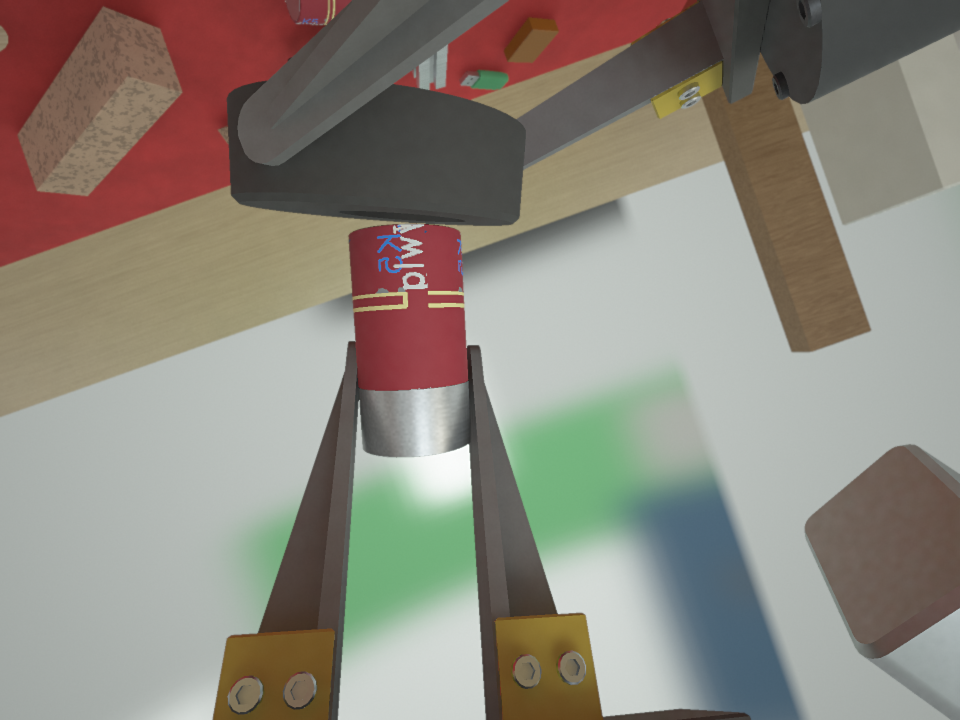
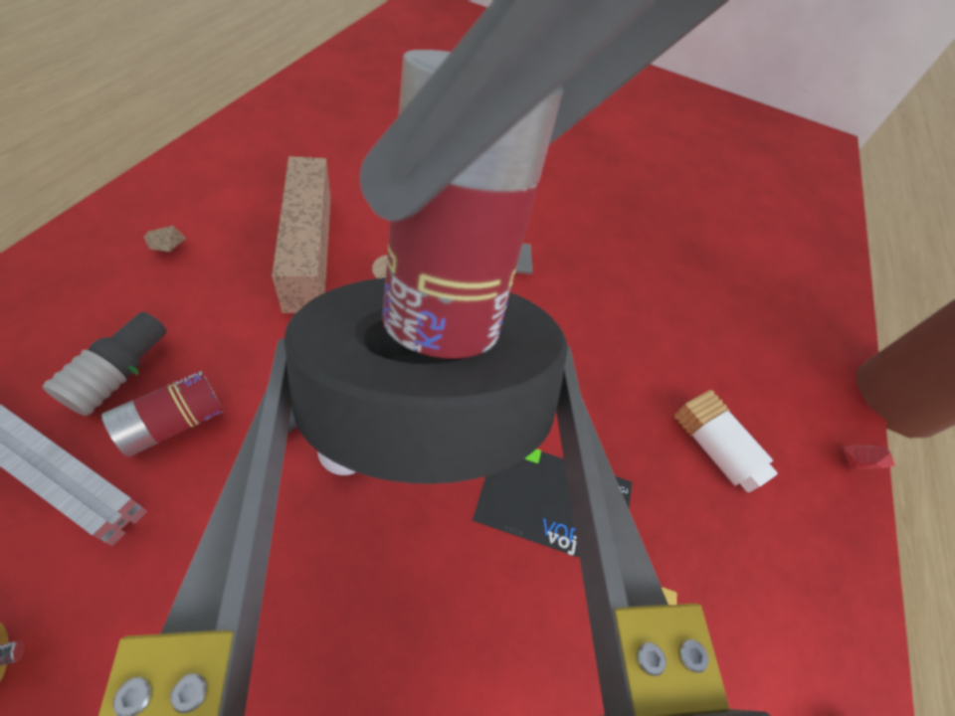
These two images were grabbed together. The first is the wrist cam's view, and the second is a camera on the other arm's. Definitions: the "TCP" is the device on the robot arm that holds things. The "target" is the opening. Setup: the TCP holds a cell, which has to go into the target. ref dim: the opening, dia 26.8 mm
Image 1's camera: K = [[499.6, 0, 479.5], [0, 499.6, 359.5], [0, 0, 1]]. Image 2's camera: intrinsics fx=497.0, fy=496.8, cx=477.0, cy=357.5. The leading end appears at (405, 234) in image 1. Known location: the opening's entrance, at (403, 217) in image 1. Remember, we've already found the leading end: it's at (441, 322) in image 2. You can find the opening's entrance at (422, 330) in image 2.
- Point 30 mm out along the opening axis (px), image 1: (399, 338)
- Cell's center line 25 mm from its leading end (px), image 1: (411, 340)
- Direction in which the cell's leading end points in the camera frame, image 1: [-0.05, -1.00, -0.07]
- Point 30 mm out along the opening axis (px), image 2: (426, 197)
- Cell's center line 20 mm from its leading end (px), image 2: (455, 239)
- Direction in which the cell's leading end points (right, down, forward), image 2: [-0.18, 0.77, 0.61]
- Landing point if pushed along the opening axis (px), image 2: (440, 338)
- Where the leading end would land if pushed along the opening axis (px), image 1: (405, 216)

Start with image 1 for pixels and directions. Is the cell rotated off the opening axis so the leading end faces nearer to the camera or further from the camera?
Further

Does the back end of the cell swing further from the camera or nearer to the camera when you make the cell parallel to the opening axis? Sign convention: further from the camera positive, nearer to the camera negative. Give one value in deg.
9.3

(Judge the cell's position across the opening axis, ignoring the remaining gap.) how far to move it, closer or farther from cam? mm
farther, 5.3 mm

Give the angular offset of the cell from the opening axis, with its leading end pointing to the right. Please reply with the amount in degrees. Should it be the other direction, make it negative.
-5.1

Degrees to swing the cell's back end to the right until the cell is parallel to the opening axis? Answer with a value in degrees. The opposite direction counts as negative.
-5.1
